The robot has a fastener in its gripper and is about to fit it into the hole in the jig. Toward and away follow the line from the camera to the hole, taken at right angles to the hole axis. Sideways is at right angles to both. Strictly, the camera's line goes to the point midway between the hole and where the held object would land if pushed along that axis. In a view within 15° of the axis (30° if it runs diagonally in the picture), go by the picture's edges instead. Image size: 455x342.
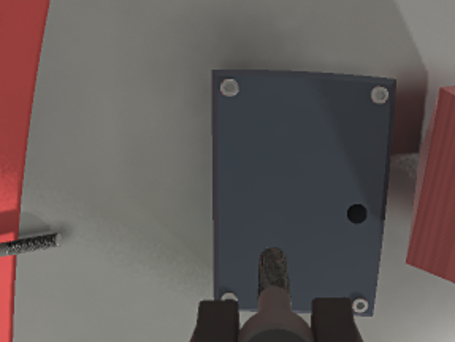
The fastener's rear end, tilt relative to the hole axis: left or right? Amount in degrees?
Right, 1 degree
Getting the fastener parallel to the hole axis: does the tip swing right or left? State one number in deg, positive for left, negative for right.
-1
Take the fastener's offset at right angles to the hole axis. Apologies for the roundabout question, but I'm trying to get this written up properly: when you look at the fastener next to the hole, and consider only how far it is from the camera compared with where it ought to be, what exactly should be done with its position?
Move it farther from the camera
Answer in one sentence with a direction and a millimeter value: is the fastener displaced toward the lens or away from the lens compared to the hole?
It is displaced 12.5 mm toward the lens.
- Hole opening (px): (357, 213)
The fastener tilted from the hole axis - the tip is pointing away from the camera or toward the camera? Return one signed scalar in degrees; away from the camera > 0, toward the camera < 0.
1
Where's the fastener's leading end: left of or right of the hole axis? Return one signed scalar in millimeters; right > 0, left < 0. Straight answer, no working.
-24.0
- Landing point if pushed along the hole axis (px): (270, 200)
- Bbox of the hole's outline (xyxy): [346, 203, 367, 223]
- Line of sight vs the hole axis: 18 degrees
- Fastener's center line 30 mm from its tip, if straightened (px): (274, 322)
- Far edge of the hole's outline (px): (359, 223)
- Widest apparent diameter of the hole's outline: 21 px
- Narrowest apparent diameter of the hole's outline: 20 px
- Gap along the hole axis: 53.7 mm
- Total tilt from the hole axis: 1 degree
